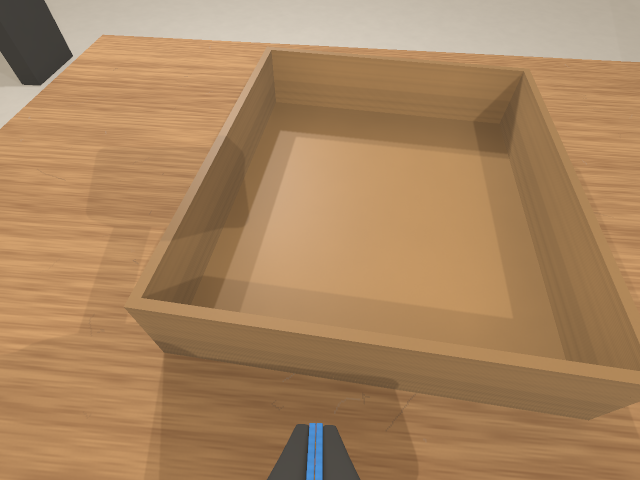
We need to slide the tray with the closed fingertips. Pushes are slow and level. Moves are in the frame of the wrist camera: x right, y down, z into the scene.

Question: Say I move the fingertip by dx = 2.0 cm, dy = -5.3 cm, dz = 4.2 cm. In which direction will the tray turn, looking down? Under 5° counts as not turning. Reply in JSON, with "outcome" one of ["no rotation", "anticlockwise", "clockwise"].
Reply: {"outcome": "no rotation"}

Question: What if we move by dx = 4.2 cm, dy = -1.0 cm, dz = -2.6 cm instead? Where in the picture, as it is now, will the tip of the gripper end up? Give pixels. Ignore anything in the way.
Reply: [511, 472]
